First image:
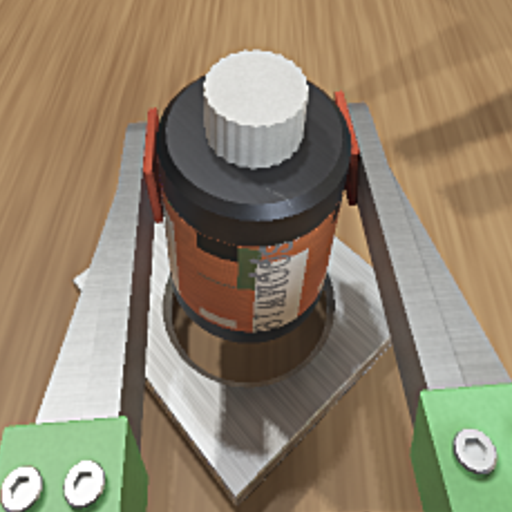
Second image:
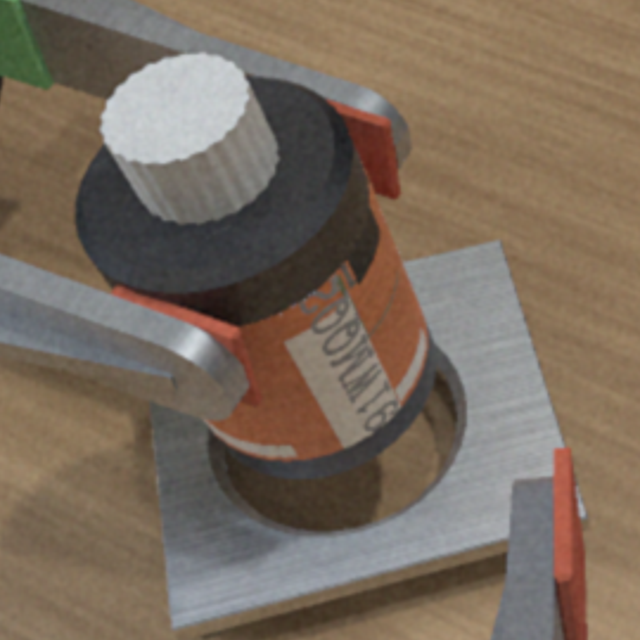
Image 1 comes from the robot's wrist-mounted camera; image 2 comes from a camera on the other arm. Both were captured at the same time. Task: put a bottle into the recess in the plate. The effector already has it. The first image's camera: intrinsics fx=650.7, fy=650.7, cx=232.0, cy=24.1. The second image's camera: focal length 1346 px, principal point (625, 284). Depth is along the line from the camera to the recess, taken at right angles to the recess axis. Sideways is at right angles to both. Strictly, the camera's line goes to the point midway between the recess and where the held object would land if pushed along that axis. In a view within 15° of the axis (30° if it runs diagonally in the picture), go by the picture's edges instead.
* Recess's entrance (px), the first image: (248, 297)
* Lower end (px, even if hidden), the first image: (247, 268)
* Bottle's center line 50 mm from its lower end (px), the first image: (253, 143)
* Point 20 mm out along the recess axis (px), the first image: (244, 252)
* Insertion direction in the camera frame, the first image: [0.06, 0.80, 0.60]
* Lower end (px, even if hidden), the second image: (325, 382)
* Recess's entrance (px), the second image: (338, 420)
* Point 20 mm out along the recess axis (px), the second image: (316, 355)
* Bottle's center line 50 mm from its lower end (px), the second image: (221, 191)
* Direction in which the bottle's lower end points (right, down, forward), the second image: [0.11, 0.59, 0.80]
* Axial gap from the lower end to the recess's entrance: 13 mm
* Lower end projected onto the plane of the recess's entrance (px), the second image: (339, 422)
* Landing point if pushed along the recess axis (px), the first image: (249, 296)
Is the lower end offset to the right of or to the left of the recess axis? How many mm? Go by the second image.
0 mm
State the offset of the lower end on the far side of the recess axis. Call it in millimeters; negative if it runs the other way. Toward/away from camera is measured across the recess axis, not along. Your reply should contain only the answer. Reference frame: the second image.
-1
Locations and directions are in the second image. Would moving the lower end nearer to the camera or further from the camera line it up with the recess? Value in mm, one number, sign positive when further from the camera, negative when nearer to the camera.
1
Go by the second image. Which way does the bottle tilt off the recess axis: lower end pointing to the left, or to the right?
Right
